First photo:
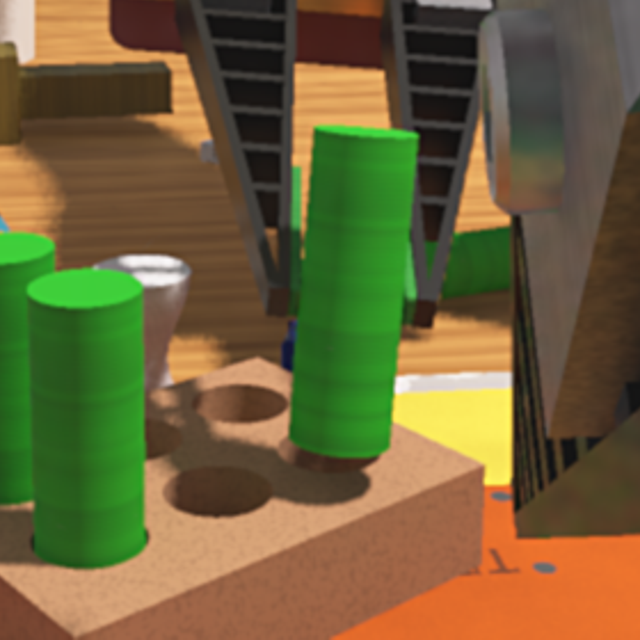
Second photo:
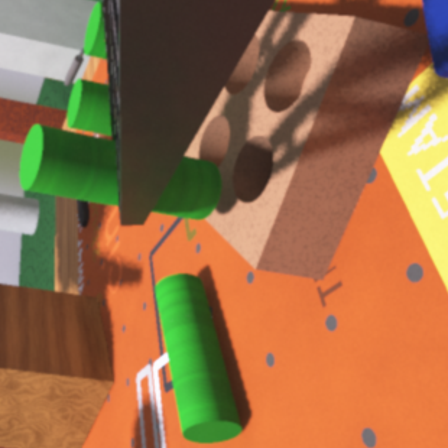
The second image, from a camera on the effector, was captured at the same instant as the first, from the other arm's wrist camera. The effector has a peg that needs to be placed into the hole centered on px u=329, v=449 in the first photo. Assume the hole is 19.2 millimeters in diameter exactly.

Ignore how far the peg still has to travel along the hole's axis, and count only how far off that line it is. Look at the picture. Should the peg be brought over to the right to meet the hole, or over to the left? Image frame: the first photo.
left

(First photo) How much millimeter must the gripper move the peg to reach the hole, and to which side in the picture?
1.6 mm to the left

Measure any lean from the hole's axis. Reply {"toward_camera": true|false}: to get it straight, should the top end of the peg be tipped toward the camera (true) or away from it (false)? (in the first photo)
{"toward_camera": true}

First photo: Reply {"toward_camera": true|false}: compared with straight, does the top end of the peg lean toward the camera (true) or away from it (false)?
{"toward_camera": false}

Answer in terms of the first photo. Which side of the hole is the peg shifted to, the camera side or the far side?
The camera side, 13.3 mm.

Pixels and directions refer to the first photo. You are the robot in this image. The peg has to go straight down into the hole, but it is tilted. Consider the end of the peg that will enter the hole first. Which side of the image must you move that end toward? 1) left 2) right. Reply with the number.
2

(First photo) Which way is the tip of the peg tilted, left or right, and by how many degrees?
Left, 3.8 degrees

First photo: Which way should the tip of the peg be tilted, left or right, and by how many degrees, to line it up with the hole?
Right, 3.8 degrees
